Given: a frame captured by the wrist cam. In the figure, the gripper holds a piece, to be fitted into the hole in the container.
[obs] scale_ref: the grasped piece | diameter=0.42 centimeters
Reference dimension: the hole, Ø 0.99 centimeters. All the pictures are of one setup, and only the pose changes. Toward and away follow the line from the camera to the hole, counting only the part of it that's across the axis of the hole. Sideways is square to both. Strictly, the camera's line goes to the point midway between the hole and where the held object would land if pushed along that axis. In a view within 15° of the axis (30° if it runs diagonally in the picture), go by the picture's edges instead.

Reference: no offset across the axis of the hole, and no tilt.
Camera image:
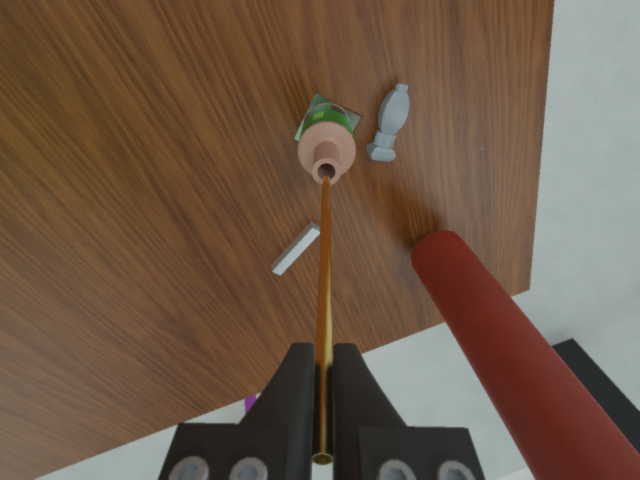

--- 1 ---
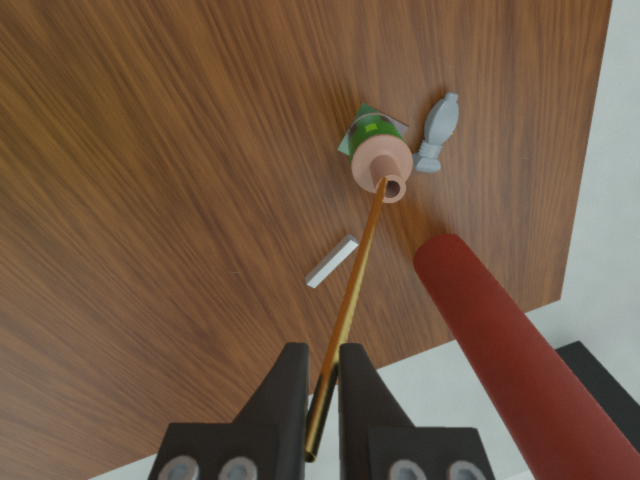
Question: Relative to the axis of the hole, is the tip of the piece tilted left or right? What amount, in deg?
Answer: Right, 13 degrees
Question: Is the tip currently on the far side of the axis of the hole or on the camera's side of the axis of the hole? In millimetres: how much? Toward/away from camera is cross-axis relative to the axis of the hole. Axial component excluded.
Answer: Camera's side, 6.0 mm
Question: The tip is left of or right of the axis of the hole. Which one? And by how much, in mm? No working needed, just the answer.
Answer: Left, 1.8 mm
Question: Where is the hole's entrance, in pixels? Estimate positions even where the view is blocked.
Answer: (390, 189)

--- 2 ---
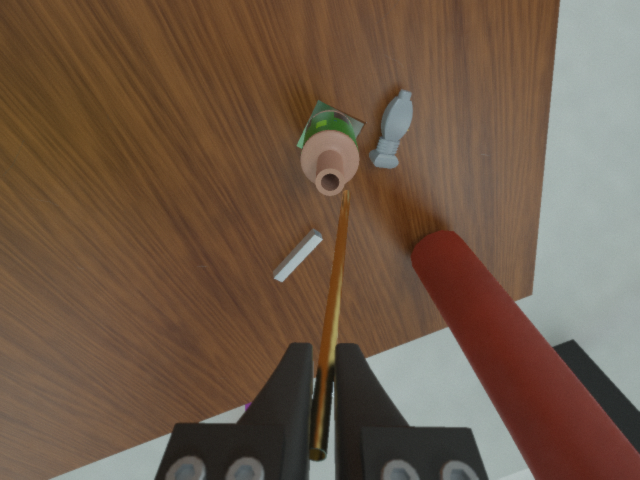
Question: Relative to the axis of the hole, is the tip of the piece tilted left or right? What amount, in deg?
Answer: Right, 5 degrees
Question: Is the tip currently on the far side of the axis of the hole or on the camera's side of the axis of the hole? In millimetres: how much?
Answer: Far side, 4.1 mm
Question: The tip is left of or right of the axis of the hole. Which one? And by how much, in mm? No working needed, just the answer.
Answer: Right, 8.4 mm
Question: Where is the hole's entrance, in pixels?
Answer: (330, 182)

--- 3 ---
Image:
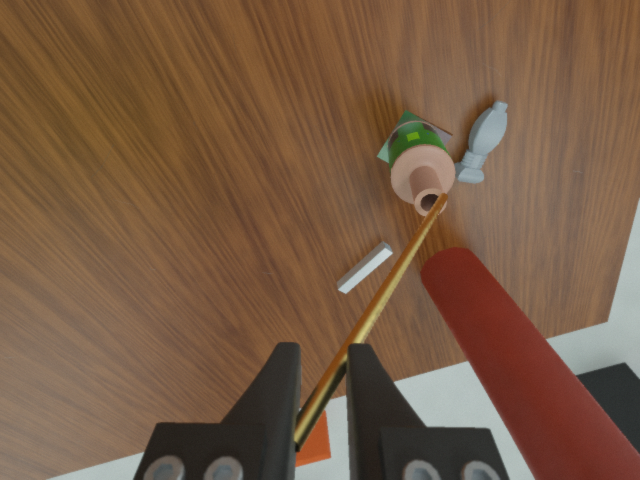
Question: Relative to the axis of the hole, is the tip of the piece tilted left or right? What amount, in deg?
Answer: Right, 18 degrees
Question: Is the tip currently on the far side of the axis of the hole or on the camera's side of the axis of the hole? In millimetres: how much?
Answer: Camera's side, 1.3 mm
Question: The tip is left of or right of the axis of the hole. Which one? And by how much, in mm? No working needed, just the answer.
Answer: Right, 6.6 mm
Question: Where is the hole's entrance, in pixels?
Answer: (430, 202)

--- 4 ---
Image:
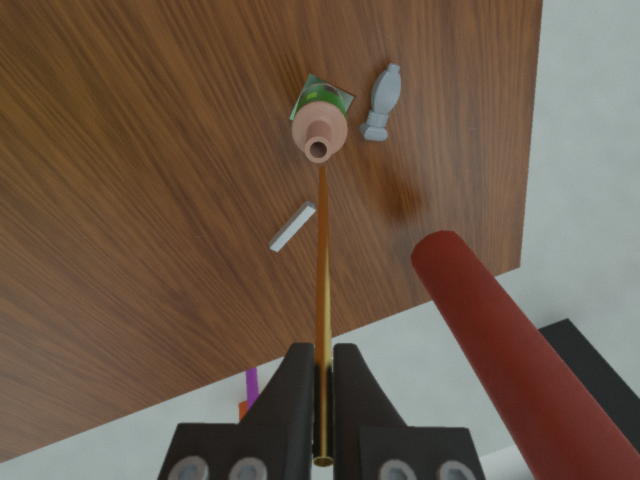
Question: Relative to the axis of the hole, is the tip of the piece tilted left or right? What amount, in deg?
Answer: Left, 1 degree
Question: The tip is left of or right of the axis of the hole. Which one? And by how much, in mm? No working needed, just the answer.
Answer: Right, 3.2 mm
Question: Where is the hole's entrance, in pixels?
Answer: (318, 150)

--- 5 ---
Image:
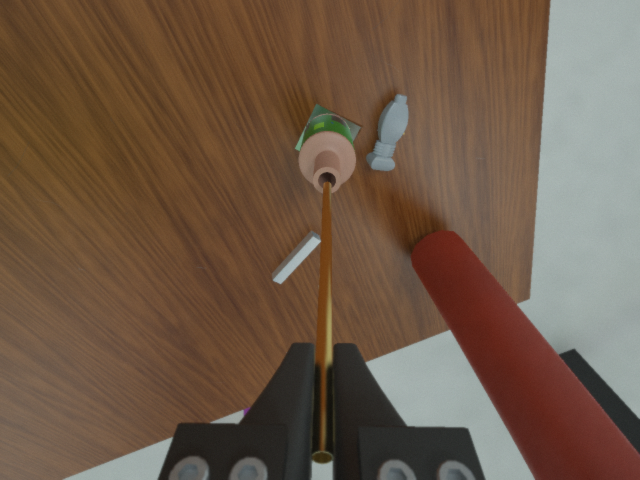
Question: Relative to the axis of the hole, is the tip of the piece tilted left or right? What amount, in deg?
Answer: 0 degrees
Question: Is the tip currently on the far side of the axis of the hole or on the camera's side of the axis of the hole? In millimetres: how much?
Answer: Camera's side, 1.8 mm
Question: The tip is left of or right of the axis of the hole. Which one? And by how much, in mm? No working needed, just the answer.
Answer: Right, 0.2 mm
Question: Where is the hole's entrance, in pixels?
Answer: (327, 180)

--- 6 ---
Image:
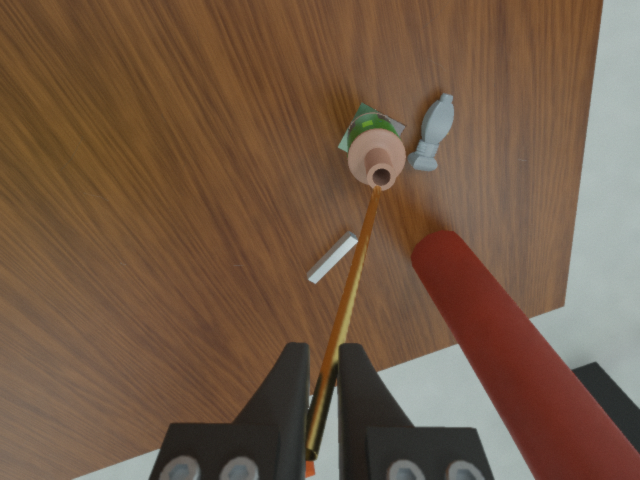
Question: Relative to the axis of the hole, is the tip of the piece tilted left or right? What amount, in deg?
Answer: Right, 10 degrees
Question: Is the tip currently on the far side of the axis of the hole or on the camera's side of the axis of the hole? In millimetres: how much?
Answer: Far side, 0.5 mm
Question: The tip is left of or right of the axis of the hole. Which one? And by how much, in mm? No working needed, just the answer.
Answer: Left, 3.5 mm
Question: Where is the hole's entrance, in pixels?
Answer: (381, 177)

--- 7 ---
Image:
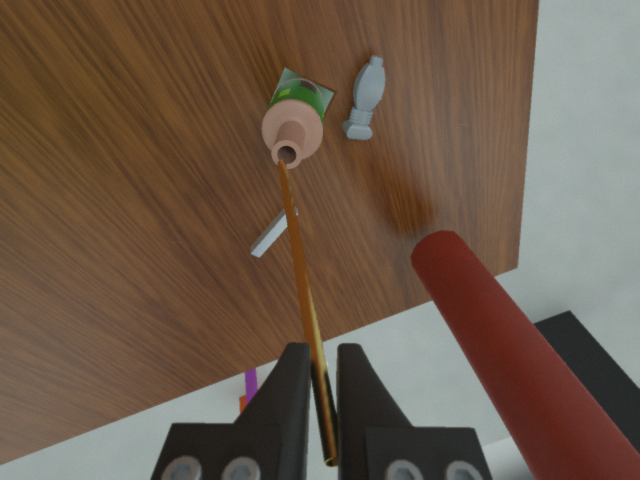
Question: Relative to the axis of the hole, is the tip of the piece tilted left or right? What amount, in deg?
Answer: Left, 10 degrees
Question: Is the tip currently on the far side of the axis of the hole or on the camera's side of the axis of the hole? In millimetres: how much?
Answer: Far side, 1.7 mm
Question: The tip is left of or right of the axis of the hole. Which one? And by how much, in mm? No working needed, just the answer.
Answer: Left, 1.3 mm
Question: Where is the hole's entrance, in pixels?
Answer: (286, 154)
